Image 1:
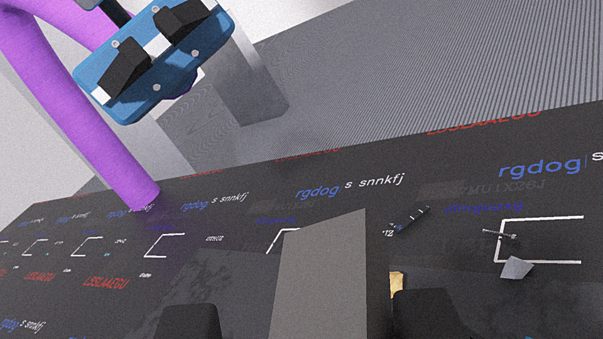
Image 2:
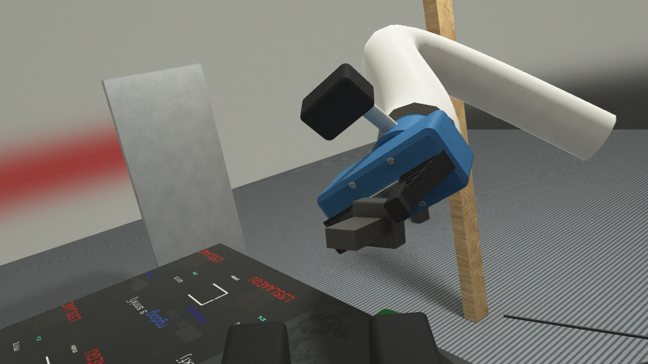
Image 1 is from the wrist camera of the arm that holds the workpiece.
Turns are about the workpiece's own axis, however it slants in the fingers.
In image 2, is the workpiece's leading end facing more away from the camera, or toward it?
toward
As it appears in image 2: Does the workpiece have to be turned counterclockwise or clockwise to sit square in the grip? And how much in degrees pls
counterclockwise, 28°
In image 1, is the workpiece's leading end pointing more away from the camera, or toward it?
away
